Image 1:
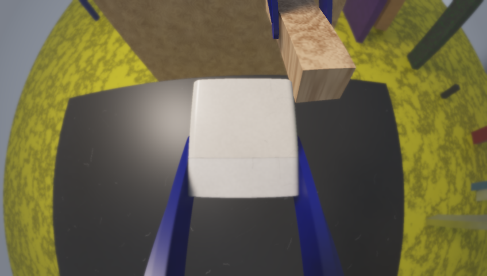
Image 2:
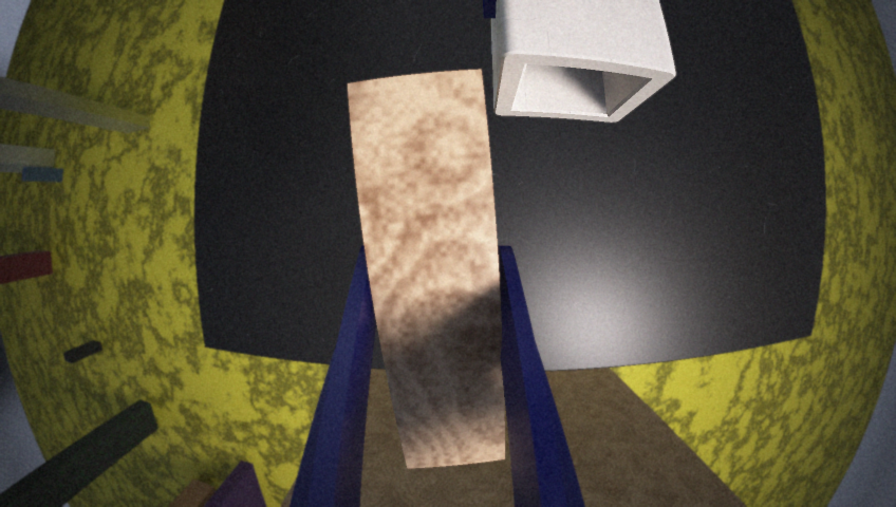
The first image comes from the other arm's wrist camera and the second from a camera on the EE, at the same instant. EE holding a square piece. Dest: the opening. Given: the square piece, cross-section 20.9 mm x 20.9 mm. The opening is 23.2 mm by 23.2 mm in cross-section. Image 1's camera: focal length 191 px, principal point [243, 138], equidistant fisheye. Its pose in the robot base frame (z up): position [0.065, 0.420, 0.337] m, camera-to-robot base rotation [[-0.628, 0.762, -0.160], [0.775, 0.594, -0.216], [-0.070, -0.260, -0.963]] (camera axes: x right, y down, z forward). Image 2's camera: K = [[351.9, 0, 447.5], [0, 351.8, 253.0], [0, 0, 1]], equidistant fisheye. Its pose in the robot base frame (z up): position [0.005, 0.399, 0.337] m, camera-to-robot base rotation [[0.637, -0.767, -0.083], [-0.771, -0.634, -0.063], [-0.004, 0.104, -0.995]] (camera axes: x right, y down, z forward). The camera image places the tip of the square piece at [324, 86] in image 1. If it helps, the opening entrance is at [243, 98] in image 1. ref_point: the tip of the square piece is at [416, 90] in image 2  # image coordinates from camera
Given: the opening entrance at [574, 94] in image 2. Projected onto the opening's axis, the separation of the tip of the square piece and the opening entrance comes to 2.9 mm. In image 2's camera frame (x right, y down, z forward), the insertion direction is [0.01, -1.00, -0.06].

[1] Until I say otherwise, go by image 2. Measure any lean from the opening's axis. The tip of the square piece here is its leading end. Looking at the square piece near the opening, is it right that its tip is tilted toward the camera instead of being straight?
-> Yes
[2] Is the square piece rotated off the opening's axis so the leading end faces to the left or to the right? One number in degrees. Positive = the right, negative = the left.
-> -4
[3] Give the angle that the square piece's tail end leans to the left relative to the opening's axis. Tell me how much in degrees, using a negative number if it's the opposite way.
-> -4
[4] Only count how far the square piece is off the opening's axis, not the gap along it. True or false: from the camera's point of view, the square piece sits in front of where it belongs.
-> True
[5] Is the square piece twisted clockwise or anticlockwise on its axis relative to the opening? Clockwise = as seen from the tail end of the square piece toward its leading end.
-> clockwise
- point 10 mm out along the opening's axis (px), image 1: [243, 76]
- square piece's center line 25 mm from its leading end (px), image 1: [306, 43]
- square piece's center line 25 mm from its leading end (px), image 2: [430, 223]
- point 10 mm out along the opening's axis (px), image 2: [577, 140]
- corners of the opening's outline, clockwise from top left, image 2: [527, 65], [648, 79], [606, 116], [513, 110]
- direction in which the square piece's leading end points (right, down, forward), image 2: [-0.09, -0.97, -0.22]
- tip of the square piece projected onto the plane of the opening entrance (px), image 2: [417, 76]
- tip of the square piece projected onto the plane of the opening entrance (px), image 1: [325, 93]
